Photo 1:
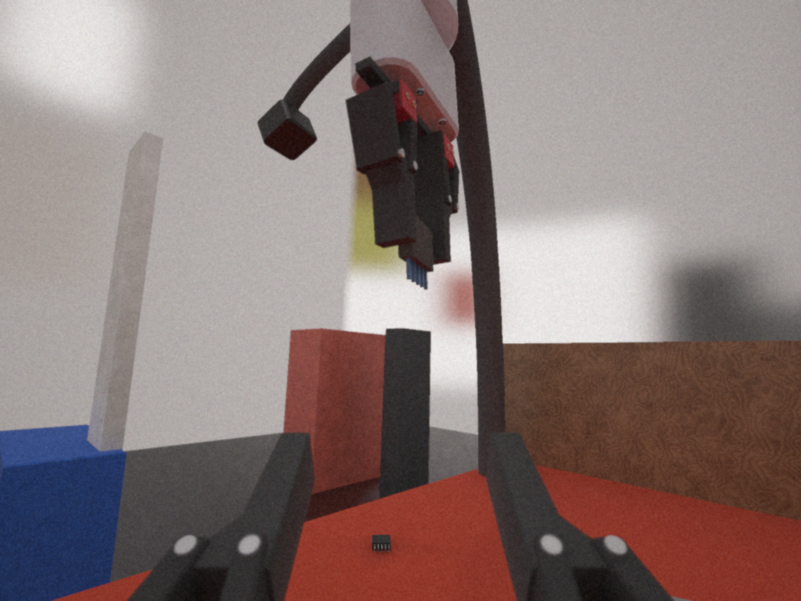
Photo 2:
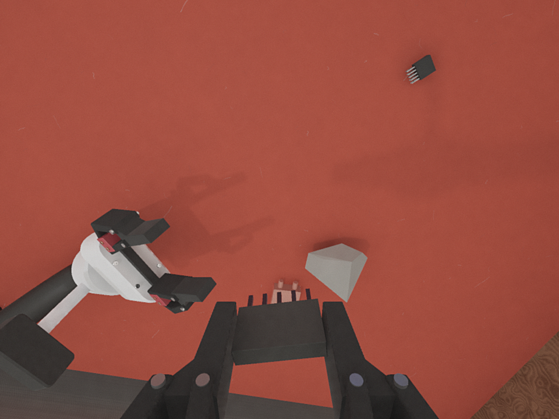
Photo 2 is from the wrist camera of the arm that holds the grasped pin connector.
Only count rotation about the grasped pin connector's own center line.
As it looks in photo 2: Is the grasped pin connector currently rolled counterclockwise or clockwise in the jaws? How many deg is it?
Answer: 8° counterclockwise
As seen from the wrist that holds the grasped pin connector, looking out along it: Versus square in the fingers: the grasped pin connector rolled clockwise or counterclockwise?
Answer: Counterclockwise
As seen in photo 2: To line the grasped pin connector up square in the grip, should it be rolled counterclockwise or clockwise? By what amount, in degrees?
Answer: 8° clockwise
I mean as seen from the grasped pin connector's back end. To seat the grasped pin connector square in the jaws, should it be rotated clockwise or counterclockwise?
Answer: Clockwise
